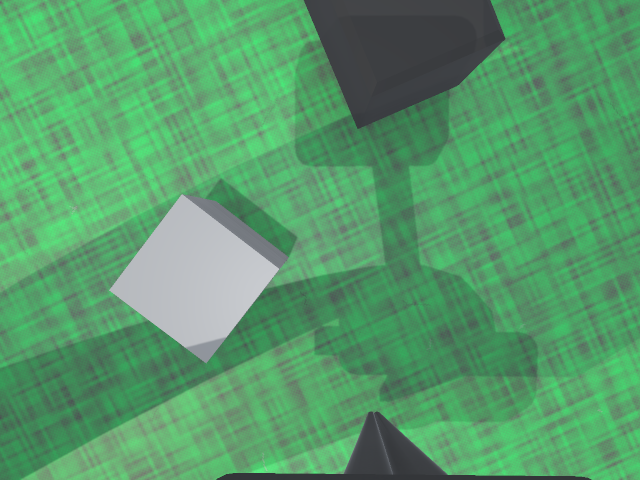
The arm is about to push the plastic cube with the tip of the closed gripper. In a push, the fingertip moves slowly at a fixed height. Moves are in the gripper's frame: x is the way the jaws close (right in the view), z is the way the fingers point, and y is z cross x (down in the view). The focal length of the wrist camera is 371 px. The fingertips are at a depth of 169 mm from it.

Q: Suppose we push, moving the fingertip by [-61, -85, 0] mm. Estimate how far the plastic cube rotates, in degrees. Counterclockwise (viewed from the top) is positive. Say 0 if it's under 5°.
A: 51
